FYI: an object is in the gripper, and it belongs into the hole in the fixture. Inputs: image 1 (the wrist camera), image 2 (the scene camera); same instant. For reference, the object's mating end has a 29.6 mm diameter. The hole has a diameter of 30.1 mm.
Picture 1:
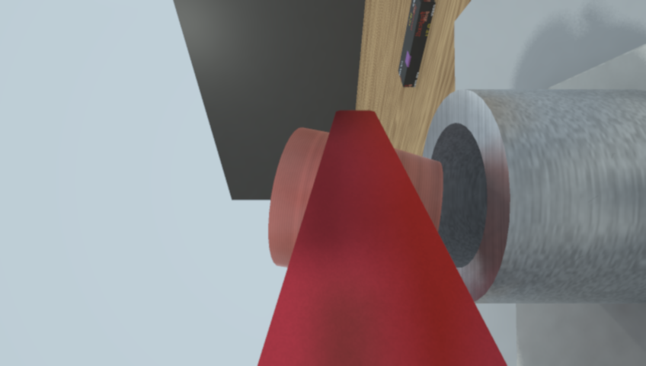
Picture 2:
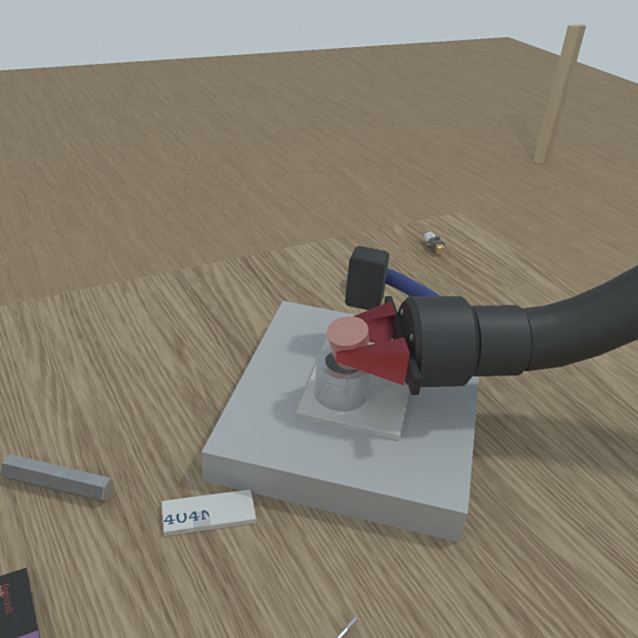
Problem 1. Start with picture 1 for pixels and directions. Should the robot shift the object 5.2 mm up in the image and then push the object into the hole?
No. Tilt the object's rear end 9.5° down in the image and 10.7° closer to the camera, pivoting on its leading end. Then make that move, and guide it straight in.
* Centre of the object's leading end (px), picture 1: (429, 219)
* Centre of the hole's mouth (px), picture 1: (451, 194)
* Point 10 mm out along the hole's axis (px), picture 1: (404, 194)
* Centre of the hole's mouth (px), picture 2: (344, 361)
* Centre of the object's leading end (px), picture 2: (351, 357)
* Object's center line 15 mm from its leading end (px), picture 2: (349, 344)
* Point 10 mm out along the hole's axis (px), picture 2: (345, 351)
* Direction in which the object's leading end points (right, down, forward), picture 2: [0.13, 0.72, 0.68]
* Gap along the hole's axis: 4.8 mm
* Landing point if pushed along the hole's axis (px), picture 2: (350, 362)
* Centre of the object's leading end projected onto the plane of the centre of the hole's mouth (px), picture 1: (452, 219)

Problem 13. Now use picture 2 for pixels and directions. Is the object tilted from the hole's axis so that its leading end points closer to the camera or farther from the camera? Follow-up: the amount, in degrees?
9.8° farther
